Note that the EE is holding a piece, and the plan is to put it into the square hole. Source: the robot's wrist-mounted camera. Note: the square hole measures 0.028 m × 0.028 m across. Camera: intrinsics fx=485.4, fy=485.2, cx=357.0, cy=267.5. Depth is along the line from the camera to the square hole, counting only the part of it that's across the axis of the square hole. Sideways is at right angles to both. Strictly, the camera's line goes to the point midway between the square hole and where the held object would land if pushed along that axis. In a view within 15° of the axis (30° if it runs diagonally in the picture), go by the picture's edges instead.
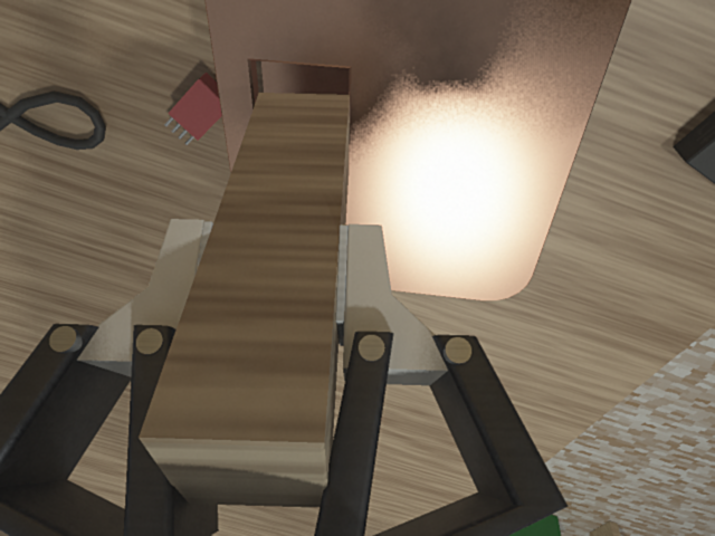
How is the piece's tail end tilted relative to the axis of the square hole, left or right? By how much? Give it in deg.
right, 8 degrees
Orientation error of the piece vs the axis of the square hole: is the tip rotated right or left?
left
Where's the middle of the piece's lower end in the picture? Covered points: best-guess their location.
[307, 133]
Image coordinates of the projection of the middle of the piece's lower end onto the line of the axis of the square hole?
[299, 117]
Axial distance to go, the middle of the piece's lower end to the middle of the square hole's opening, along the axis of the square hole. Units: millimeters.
2.6 mm
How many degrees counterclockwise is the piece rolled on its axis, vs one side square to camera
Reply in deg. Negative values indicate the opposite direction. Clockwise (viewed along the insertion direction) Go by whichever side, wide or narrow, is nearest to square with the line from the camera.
12
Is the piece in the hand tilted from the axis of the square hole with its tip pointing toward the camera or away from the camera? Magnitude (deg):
toward, 2 degrees
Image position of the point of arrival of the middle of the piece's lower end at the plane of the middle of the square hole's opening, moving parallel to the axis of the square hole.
[308, 129]
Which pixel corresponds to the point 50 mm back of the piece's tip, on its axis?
[286, 249]
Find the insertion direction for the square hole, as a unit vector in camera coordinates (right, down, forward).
[0.12, -0.64, 0.76]
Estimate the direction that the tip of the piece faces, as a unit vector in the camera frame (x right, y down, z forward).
[0.02, -0.72, 0.69]
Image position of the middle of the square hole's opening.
[301, 113]
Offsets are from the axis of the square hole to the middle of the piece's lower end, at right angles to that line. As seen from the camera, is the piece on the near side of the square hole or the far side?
far
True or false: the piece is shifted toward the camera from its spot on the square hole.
False
